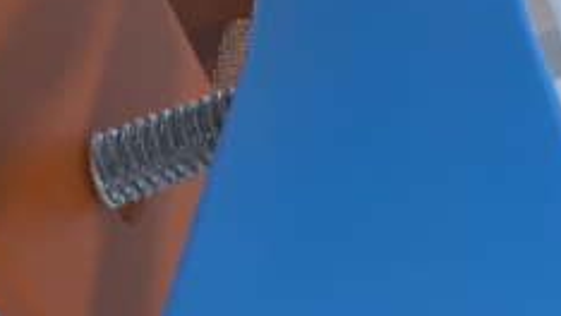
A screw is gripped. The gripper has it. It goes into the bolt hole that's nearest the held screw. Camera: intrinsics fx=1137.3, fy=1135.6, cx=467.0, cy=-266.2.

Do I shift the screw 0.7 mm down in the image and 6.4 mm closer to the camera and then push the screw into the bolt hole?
No. That move goes the wrong way. Tilt the screw's tail end 4.8 degrees down in the image and 5.9 degrees closer to the camera, pivoting on its tip. Shift the screw 0.7 mm down in the image and 6.4 mm farther from the camera. Then slide it straight in.
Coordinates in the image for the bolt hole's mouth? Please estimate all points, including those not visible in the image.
[126, 174]
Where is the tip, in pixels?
[101, 171]
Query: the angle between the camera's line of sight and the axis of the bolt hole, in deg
69.5
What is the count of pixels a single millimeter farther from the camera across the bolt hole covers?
4.5
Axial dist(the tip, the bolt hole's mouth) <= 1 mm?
Yes
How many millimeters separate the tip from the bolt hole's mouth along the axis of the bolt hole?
0.5 mm
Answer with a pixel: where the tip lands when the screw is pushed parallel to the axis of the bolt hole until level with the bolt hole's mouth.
[95, 173]
